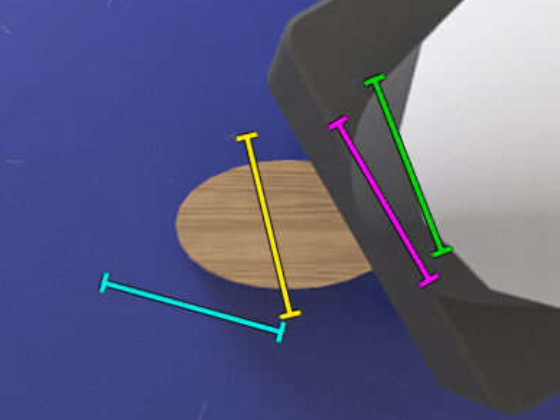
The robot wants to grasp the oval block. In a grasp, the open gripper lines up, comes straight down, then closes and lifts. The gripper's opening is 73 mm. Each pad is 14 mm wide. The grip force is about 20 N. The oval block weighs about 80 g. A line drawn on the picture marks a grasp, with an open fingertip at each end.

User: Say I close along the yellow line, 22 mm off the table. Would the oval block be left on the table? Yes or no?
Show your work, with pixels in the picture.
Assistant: Open fingertips: (246, 136) and (290, 314)
Way in: clear.
The fingers overlap it by 19 mm from their tips.
Width at the pads: 50 mm
Once gripped, the pads press on it about 5° from head-on.
Weight: about 80 g
Center of mass: (285, 226), 7 mm horizontally from the middle of where it's gripped
The pads can hold that.
Answer: No
